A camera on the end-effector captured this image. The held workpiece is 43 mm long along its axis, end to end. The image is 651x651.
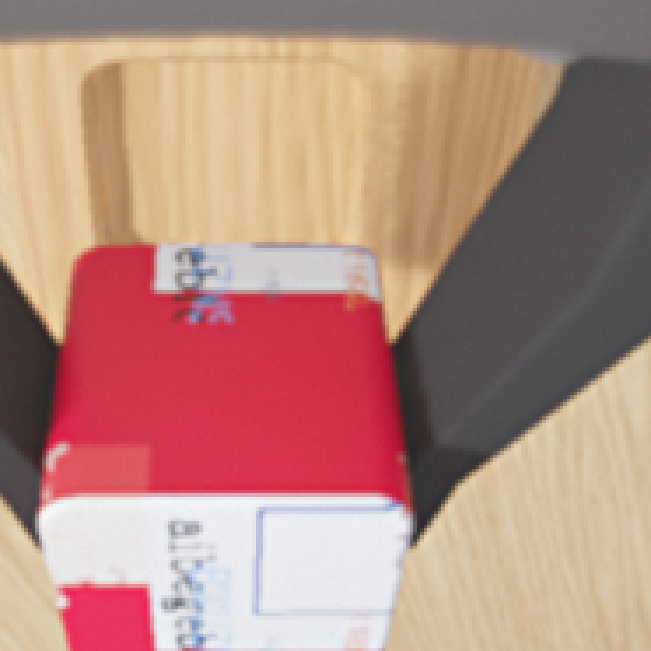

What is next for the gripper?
It's lined up and straight, so slide it straight in.
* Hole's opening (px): (225, 173)
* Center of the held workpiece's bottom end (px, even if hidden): (225, 349)
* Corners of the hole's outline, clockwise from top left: (88, 69), (361, 69), (342, 268), (107, 269)
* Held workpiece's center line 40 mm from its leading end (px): (225, 588)
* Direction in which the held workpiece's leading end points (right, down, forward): [-0.01, -0.83, 0.56]
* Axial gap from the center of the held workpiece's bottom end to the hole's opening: 4.10 cm
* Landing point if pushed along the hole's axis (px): (225, 176)
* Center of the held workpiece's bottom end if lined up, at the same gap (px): (225, 347)
